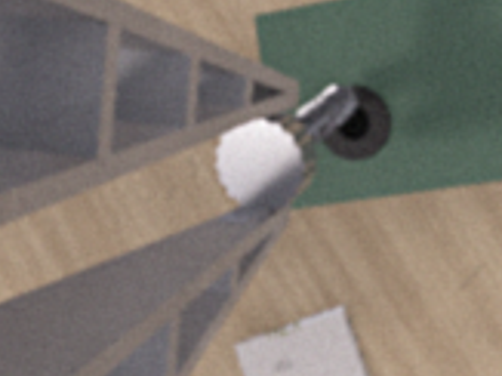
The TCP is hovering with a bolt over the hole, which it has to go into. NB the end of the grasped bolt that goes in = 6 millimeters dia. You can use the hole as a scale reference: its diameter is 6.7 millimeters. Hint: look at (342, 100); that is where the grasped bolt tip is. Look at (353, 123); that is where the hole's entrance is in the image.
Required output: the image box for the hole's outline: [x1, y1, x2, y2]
[336, 105, 370, 141]

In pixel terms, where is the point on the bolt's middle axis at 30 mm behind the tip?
(280, 149)

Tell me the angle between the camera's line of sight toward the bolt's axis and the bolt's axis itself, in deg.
24°

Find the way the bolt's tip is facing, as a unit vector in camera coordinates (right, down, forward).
[0.30, -0.13, 0.94]

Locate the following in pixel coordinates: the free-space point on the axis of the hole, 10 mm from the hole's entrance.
(336, 125)

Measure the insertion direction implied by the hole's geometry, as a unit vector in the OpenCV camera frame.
[0.29, 0.10, 0.95]

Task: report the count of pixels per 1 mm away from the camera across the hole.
5.0

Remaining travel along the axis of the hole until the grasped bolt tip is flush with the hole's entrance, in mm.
6.9 mm

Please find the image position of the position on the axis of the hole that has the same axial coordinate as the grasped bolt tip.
(342, 124)

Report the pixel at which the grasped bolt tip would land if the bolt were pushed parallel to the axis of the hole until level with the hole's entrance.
(353, 99)

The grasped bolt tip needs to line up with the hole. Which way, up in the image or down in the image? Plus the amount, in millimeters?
Down, 4.4 mm

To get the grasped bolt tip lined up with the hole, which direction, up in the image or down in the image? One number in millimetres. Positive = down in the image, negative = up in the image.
4.4

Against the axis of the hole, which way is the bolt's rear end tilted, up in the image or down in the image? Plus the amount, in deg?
Down, 13°

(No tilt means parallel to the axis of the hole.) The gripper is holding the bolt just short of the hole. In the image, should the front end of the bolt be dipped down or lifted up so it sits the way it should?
down

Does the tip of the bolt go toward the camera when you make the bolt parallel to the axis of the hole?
No

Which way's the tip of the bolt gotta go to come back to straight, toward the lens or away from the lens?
Away
